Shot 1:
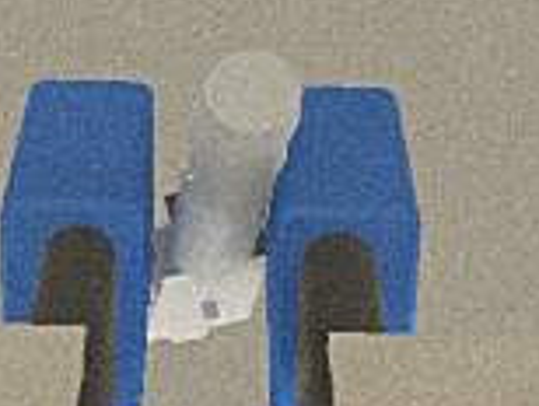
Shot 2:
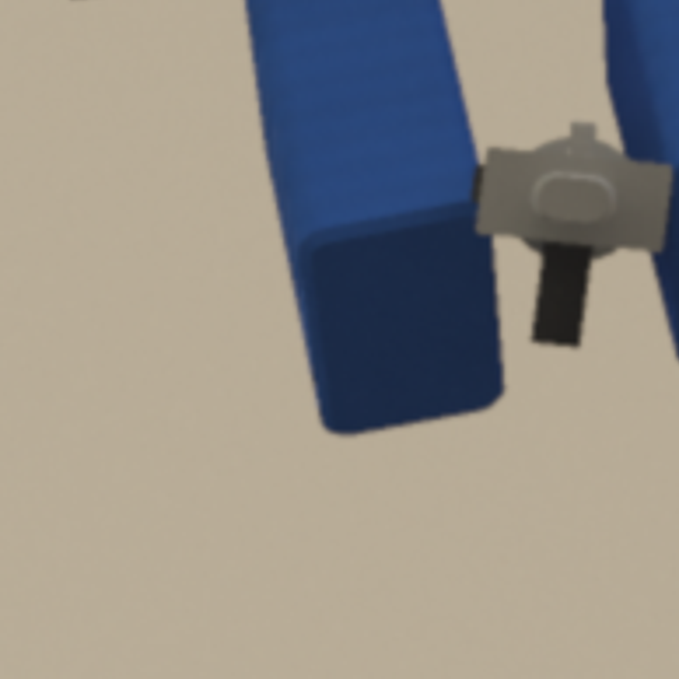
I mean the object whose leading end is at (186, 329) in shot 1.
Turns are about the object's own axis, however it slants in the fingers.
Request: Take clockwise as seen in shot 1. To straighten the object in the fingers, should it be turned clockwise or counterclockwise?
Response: Clockwise

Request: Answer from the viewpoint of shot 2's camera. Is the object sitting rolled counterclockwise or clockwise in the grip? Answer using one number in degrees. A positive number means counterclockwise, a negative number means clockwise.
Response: -17.1
